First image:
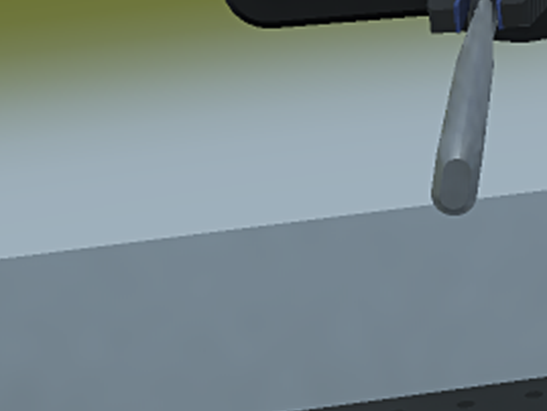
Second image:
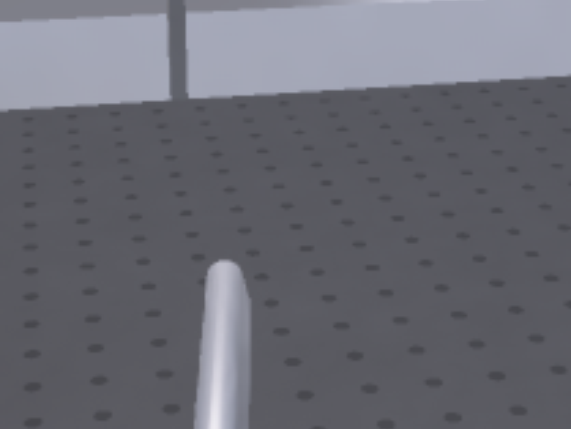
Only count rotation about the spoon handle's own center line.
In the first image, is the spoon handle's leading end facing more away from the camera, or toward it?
toward
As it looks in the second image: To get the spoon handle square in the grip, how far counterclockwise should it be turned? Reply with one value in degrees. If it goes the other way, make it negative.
-13.7
